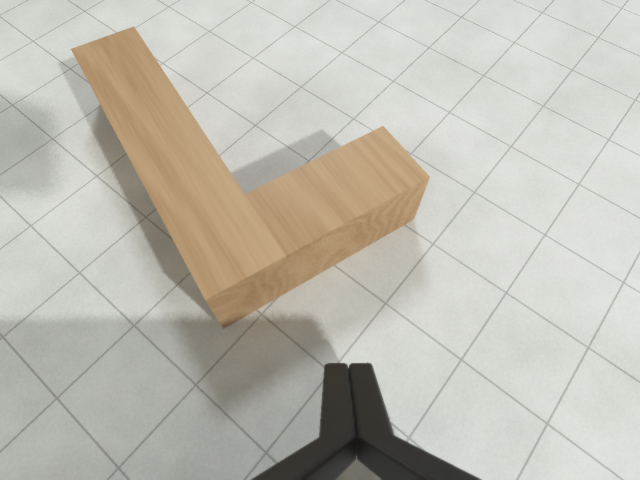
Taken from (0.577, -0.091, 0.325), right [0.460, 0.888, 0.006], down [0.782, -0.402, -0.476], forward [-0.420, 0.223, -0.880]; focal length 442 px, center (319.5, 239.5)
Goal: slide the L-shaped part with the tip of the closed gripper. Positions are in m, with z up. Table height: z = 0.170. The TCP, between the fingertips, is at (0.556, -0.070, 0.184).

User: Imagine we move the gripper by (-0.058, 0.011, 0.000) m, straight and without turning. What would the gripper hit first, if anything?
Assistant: The L-shaped part

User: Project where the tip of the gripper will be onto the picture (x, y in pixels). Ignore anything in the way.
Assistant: (299, 219)

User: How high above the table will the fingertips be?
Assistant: 0.014 m
